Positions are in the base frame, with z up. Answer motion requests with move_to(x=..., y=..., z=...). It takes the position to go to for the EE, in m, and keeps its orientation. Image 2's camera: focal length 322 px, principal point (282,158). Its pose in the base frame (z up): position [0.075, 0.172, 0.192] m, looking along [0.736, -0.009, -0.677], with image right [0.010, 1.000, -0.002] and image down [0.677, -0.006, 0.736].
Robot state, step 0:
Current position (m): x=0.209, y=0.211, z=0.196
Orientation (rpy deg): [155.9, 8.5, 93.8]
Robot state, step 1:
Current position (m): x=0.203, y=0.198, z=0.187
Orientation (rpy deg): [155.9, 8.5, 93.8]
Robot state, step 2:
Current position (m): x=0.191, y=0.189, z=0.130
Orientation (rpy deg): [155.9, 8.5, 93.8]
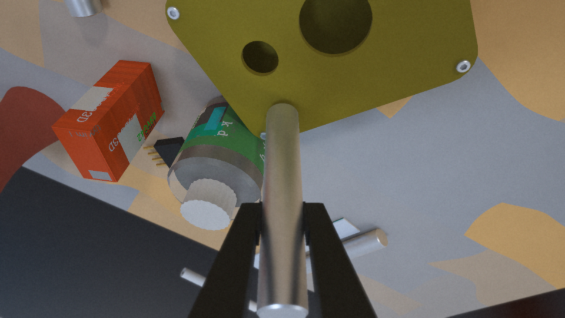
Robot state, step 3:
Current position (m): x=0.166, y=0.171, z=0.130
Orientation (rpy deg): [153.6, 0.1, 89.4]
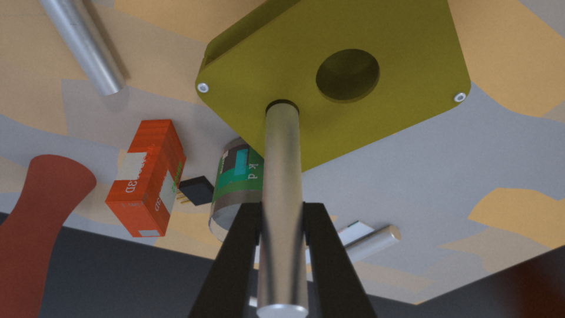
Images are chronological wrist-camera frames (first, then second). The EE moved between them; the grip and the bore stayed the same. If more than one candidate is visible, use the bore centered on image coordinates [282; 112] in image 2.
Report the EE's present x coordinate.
0.166 m
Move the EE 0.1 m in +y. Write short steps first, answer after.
Now at x=0.166, y=0.171, z=0.130
Move by x=0.000, y=0.100, z=0.000
x: 0.166 + 0.000 = 0.166
y: 0.171 + 0.100 = 0.271
z: 0.130 + 0.000 = 0.130
Answer: move_to(x=0.166, y=0.271, z=0.130)
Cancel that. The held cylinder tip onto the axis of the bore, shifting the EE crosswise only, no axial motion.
move_to(x=0.166, y=0.171, z=0.130)
